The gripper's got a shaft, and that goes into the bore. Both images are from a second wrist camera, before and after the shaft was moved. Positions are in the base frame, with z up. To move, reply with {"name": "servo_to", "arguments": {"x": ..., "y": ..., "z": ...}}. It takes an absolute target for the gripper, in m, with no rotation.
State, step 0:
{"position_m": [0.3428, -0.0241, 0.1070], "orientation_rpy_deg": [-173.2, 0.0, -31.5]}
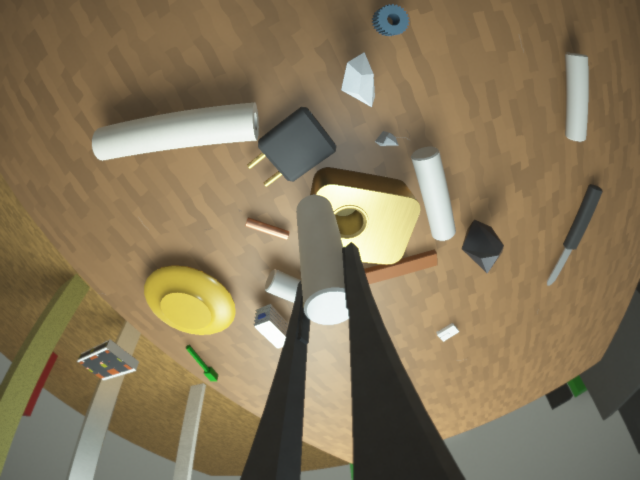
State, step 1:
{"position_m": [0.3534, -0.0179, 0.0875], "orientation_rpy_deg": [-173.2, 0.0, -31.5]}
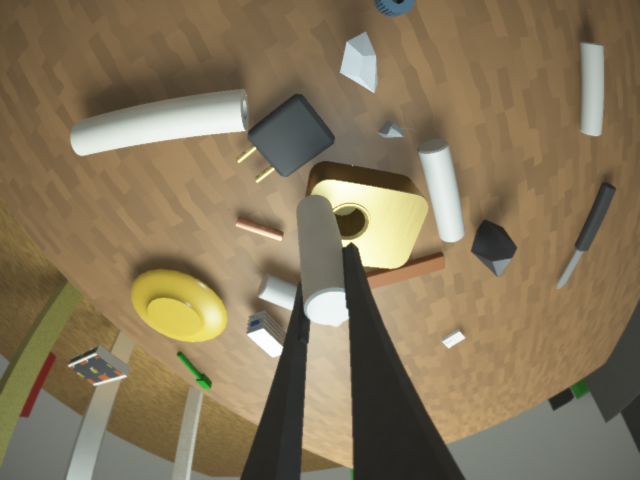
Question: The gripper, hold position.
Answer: {"name": "servo_to", "arguments": {"x": 0.3534, "y": -0.0179, "z": 0.0875}}
